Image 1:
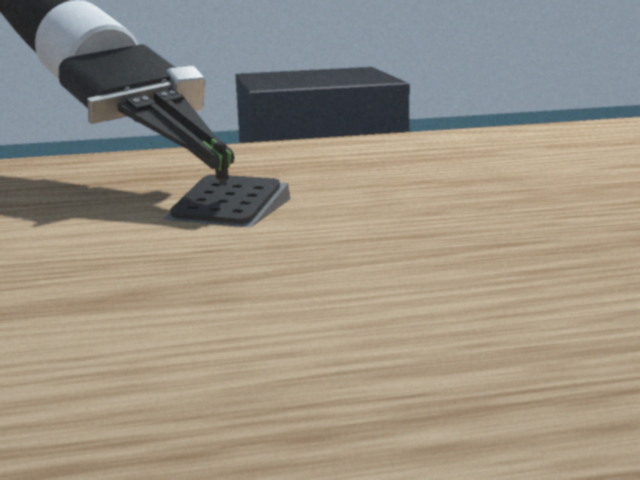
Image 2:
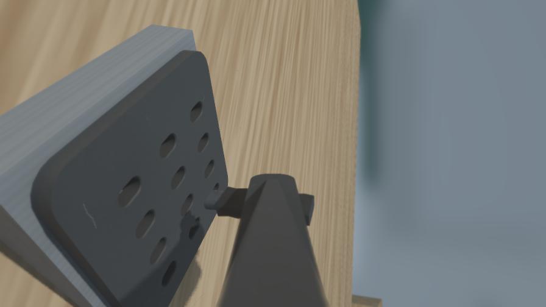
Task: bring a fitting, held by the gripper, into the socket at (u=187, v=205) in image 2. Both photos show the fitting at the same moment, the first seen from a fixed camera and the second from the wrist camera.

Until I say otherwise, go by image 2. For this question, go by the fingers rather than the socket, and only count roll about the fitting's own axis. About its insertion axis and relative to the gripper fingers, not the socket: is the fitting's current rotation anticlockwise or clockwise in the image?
anticlockwise
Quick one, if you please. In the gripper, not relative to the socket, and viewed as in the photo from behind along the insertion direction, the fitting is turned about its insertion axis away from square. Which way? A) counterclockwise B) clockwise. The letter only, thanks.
A
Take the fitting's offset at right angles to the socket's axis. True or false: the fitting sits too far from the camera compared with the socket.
False
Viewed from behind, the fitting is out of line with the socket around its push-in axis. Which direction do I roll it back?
Counterclockwise
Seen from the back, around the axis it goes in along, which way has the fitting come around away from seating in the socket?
Clockwise
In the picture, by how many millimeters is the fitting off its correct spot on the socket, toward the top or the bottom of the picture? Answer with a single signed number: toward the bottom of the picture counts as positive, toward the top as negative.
-3.1 mm
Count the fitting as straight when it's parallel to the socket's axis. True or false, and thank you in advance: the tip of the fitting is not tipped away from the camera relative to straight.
False
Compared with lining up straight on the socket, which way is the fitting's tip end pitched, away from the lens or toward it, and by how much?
Away from the lens, 4°
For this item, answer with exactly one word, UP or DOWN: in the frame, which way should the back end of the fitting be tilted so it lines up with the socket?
DOWN
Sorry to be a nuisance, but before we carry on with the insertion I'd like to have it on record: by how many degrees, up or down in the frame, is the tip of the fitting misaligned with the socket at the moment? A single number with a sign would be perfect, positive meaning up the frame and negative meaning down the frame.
-5°
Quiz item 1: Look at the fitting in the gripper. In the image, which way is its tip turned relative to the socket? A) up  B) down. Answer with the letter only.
B
